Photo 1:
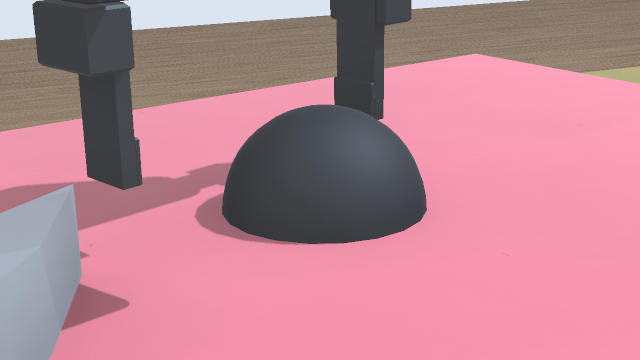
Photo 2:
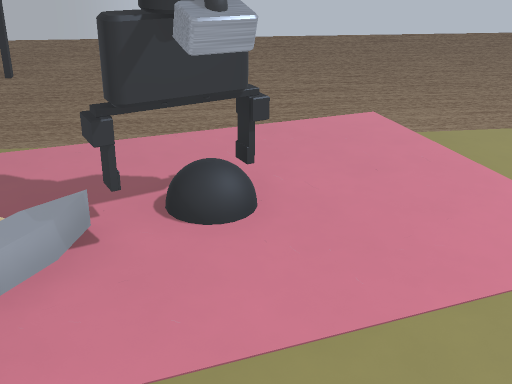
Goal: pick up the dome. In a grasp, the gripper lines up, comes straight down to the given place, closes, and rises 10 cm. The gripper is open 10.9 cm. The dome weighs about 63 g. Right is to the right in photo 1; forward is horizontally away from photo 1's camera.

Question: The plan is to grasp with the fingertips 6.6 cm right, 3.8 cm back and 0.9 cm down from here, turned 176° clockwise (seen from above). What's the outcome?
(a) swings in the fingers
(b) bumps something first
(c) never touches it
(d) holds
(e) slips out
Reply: c
